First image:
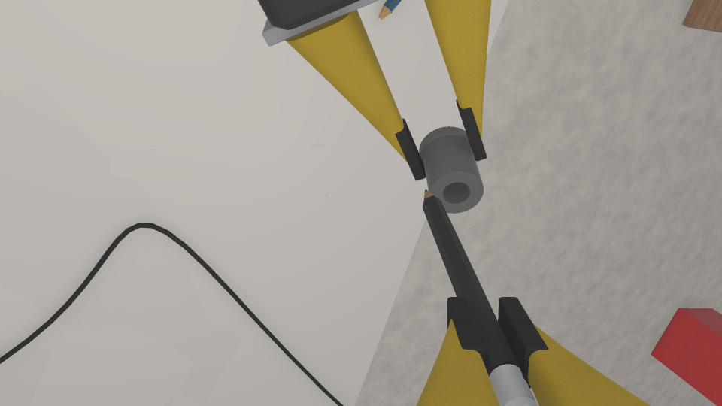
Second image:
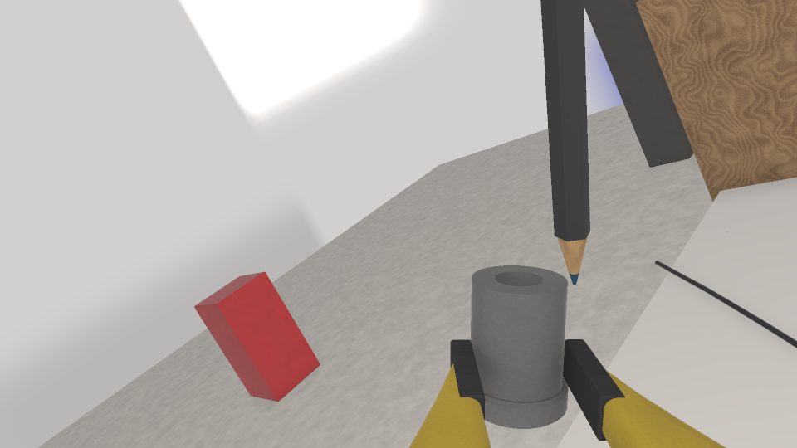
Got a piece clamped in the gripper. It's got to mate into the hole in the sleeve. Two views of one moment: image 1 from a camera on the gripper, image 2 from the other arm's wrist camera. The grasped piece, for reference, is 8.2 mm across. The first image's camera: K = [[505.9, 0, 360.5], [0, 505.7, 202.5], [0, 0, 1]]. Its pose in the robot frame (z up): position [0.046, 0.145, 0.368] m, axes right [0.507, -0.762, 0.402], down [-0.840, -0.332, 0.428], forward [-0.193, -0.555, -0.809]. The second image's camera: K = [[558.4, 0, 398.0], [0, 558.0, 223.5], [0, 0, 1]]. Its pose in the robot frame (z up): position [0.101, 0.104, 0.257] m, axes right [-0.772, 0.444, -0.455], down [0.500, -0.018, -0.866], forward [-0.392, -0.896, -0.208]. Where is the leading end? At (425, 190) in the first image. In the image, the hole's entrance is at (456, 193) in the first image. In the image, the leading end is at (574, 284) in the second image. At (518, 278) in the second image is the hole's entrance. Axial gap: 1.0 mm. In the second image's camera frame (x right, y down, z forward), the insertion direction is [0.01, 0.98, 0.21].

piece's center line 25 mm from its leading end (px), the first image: (437, 216)
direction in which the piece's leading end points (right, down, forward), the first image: [-0.06, -0.43, 0.90]
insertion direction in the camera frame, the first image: [-0.01, -0.65, 0.76]
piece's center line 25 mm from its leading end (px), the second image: (570, 188)
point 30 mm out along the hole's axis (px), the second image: (522, 161)
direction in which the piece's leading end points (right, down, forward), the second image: [0.17, 0.90, 0.41]
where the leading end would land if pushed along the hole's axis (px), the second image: (574, 288)
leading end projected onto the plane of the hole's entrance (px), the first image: (425, 189)

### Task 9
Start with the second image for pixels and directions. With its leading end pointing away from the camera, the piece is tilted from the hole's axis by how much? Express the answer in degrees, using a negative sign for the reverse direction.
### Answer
14.3

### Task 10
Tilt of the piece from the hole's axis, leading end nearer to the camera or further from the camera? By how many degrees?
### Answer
14.3 degrees further

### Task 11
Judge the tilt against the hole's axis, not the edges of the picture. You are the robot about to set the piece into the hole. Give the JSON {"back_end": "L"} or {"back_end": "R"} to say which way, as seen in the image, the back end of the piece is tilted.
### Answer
{"back_end": "L"}

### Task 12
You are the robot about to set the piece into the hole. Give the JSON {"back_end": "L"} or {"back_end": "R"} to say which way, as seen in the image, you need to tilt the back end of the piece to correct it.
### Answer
{"back_end": "R"}

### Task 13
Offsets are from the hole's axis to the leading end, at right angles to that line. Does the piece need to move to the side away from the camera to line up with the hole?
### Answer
Yes

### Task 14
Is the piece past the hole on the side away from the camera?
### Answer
No

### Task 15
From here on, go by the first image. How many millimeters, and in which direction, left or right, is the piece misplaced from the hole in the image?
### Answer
12.8 mm, left

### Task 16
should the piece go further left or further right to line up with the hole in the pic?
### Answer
further right
